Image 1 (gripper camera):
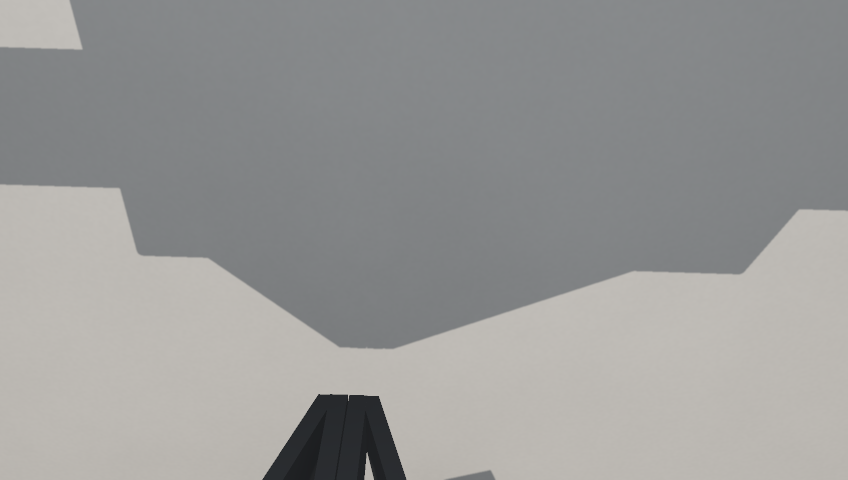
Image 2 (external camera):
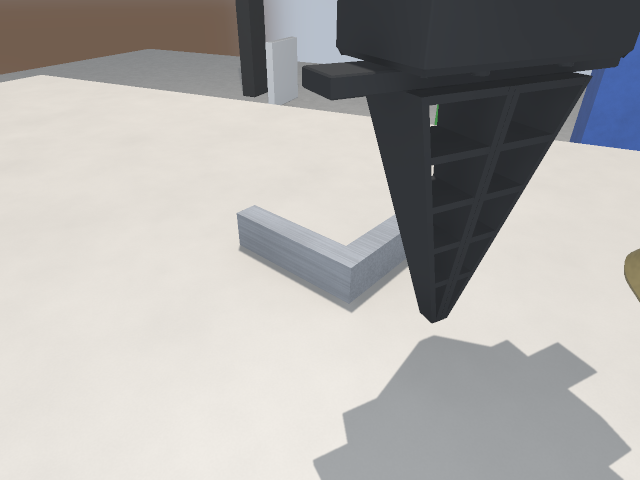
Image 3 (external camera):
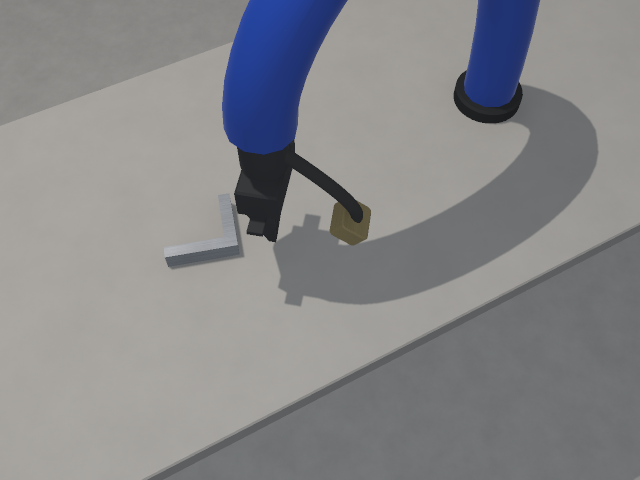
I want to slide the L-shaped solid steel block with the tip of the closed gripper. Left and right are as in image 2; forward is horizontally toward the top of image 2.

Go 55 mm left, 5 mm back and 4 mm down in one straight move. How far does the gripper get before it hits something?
All the way
